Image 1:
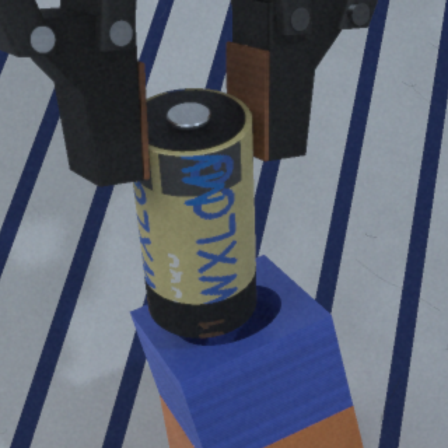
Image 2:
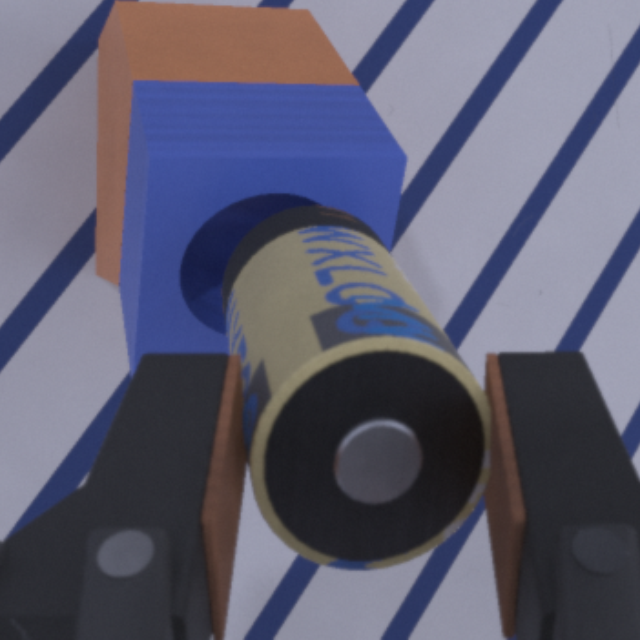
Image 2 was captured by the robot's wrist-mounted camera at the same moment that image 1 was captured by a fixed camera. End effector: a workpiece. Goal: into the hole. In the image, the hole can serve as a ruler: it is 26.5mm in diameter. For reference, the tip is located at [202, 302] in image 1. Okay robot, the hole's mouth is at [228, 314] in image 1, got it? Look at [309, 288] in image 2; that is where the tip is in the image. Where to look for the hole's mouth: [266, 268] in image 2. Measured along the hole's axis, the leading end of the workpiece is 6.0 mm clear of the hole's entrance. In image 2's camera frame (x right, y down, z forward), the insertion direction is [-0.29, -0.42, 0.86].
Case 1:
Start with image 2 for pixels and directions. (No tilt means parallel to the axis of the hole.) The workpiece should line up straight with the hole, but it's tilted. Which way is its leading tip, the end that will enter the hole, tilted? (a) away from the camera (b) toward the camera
a

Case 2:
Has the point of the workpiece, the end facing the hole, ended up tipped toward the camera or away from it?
Away from it

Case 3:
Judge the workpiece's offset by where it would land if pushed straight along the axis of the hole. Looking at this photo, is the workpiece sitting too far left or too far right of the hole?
It's sitting too far right.

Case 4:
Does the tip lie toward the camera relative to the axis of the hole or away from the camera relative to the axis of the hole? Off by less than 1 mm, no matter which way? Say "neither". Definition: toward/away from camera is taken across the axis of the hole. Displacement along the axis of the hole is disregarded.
Away
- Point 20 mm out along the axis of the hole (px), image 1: [206, 242]
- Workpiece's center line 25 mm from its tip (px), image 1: [196, 217]
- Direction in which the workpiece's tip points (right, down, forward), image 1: [0.03, 0.73, 0.69]
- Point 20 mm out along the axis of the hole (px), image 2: [295, 350]
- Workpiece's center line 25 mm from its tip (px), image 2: [336, 357]
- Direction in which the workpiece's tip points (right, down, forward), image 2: [-0.20, -0.17, 0.97]
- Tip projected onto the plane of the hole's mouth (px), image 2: [300, 266]
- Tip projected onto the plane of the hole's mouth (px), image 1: [209, 322]
